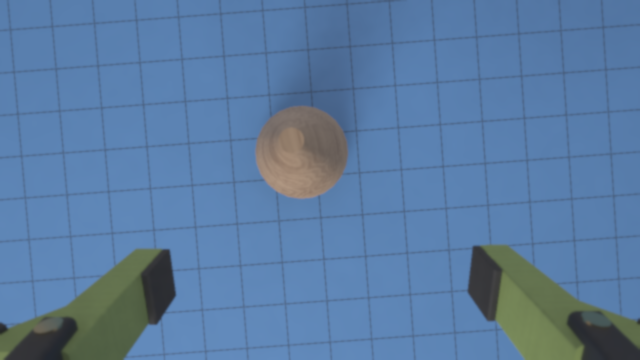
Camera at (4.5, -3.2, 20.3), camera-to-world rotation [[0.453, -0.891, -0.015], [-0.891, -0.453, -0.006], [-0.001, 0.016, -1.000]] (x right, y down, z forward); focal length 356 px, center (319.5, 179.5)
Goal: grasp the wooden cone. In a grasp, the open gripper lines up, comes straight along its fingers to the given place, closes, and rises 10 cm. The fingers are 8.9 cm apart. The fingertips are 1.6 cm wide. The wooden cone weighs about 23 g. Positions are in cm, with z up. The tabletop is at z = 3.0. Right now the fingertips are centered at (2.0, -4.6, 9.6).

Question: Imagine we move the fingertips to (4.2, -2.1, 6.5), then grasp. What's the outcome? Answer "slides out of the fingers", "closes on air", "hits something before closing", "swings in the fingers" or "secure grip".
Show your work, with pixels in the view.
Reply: Open fingertips: (175, 169) and (404, 167)
Their height above the table: 3.5 cm
Way in: clear.
The fingers overlap it by 1.9 cm from their tips.
Width at the pads: 2.1 cm
Once gripped, the pads press on it about 20° from head-on.
Weight: about 23 g
Center of mass: (299, 149)
The pads can hold that.
Answer: secure grip
